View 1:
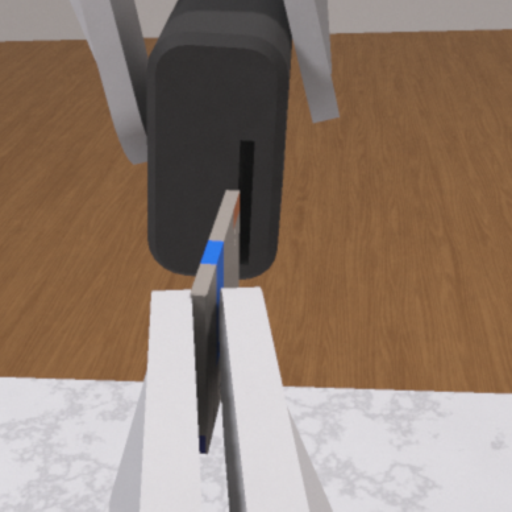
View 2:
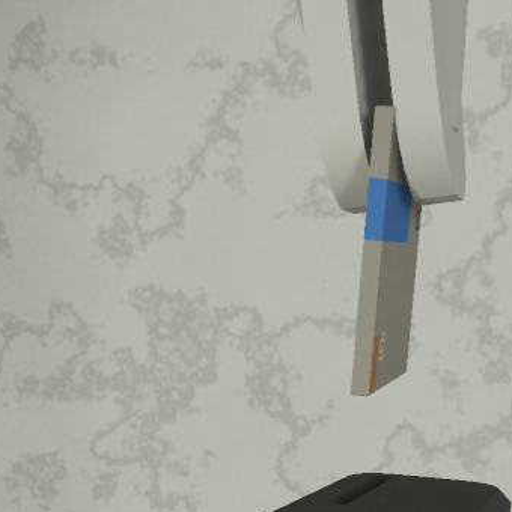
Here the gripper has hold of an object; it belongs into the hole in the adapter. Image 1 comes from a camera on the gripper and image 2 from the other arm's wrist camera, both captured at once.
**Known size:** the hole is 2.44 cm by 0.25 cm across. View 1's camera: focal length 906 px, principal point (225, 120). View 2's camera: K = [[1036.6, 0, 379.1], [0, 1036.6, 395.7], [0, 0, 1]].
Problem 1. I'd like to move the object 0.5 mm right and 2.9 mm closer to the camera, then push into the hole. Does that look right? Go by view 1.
Not yet. Tilt the object's tail end 3° right and 4° farther from the camera, pivoting on its leading end. Twist it 2° clockwise, as seen from its tail end. Then make that move, and push it straight in.
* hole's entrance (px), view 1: (244, 204)
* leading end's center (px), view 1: (232, 258)
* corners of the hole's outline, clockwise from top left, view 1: (240, 140), (254, 141), (248, 265), (234, 264)
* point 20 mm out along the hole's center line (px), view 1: (234, 268)
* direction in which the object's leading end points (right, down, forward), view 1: [0.14, -0.33, 0.93]
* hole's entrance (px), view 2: (362, 488)
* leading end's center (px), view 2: (380, 383)
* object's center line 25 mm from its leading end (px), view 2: (399, 178)
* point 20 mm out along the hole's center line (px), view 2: (372, 325)
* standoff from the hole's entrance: 12.9 mm
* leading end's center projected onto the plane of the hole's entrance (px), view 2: (374, 486)
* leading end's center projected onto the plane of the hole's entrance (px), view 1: (239, 218)
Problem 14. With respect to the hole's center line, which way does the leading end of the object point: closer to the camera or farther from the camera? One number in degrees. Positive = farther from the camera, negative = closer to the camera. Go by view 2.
5
